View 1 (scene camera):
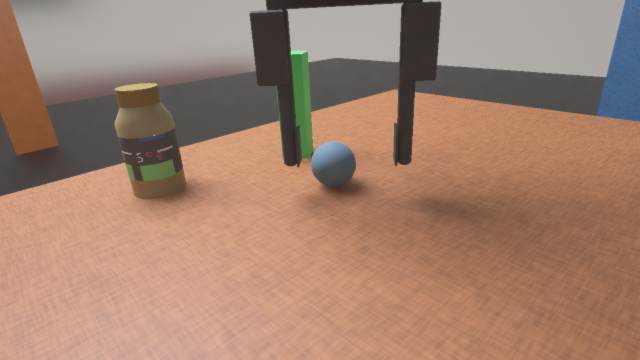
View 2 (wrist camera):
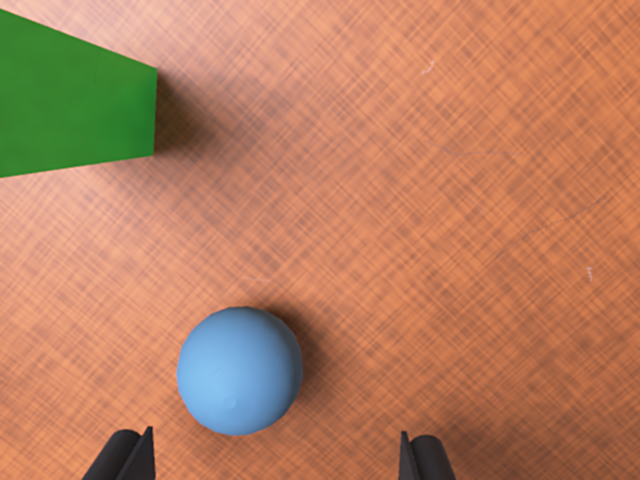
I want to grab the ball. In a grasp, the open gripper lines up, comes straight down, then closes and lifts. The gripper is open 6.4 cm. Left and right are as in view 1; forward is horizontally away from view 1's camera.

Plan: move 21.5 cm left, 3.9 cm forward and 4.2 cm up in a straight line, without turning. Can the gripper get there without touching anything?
No.
